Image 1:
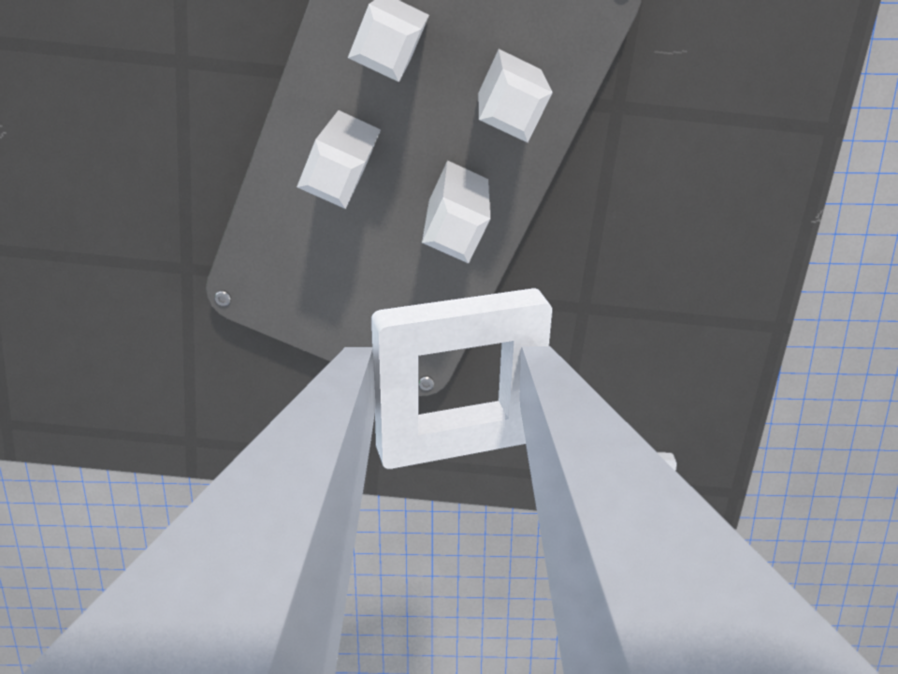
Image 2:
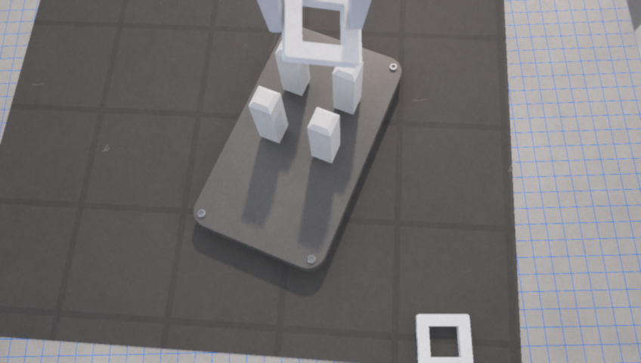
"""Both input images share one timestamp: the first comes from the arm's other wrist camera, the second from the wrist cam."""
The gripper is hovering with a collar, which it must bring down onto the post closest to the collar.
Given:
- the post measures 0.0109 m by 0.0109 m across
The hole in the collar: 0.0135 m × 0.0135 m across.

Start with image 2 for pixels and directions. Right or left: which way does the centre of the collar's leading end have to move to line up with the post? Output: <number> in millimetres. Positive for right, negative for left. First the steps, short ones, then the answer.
Leading end at [319, 28], post at [323, 119]
Gap along the axis ≈ 66.0 mm
Pushed straight on, it lands at [326, 119]
Its miss has a component of 2.9 px right
Scale that way ≈ 2.32 px/mm
Offset = 2.9 / 2.32 = 1.2 mm
So: -1.2
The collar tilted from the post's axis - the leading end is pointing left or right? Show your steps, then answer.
Leading end at [319, 28]
10 mm back along its center line: [329, 13]
If it were straight, that would be at [318, 8]
The difference has a component of 10.5 px right
At about 3.43 px/mm, that's 10.5 / 3.43 = 3.1 mm
Its rear end leans asin(3.1 / 10) = 18° that way, so its leading end points left
So: Left
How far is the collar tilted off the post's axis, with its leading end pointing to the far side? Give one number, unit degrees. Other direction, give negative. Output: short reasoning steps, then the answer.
Leading end at [319, 28]
10 mm back along its center line: [329, 13]
If it were straight, that would be at [318, 8]
The difference has a component of 5.0 px to the near side
At about 2.91 px/mm, that's 5.0 / 2.91 = 1.7 mm
Its rear end leans asin(1.7 / 10) = 10° that way, so its leading end points to the far side
So: +10
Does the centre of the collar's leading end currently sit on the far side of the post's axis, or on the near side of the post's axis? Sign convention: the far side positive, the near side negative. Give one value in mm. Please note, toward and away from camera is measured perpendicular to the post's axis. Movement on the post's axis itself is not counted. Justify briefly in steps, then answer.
Image 2: leading end at [319, 28], post at [323, 119]
Image 1: leading end at [455, 370], post at [455, 233]
Let g be the gap along the axis, d the offset away from image 2's camera, and s the offset to the right in image 2
s ≈ 1.3 mm
In image 2 it looks 27.9 mm out along the axis: 0.42 g + 0.91 d - 0.01 s = 27.9
In image 1 it looks 19.3 mm out along the axis: 0.3 g - 0.95 d - 0.09 s = 19.3
Solving: g = 65.8 mm, d = 0.3 mm
So: +0.3
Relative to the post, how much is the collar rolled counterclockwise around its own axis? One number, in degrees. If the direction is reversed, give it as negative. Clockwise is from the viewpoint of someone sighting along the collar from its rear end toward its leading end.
+25
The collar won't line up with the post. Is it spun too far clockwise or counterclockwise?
It's spun 25° too far counterclockwise.
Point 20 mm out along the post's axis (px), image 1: [453, 265]
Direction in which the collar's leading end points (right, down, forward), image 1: [-0.29, -0.53, 0.80]
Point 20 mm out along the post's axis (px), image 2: [321, 98]
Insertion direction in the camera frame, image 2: [0.04, 0.31, 0.95]
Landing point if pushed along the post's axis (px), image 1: [461, 232]
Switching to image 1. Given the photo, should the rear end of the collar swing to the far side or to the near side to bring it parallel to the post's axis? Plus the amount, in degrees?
Near side, 9 deg
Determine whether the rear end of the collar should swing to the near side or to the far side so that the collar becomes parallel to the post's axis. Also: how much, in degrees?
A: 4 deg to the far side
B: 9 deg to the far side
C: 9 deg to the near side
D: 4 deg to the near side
C
